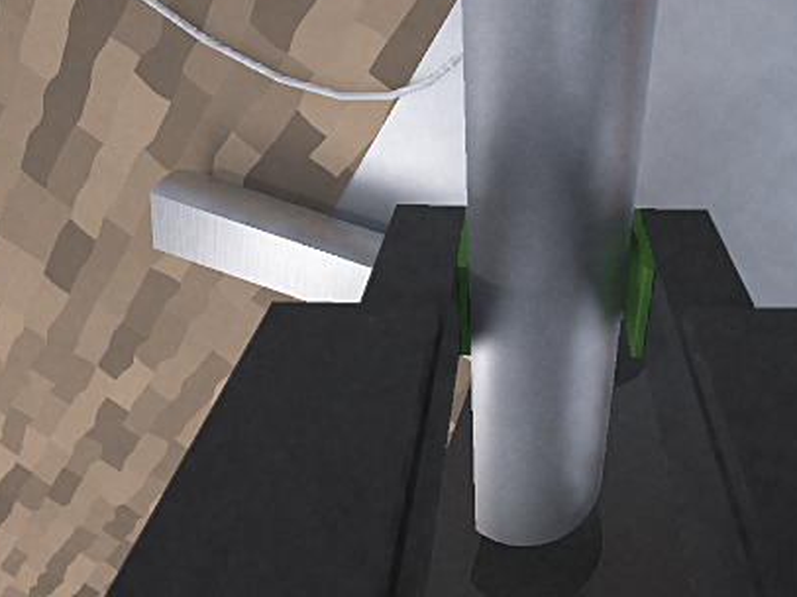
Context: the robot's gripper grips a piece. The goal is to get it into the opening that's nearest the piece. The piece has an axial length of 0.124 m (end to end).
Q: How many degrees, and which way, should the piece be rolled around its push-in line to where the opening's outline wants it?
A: 12° clockwise.
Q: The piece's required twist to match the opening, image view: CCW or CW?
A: CW
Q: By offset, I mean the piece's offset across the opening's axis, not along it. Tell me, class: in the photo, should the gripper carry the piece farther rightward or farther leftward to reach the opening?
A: It should carry it farther rightward.
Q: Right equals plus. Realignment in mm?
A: 1.7 mm
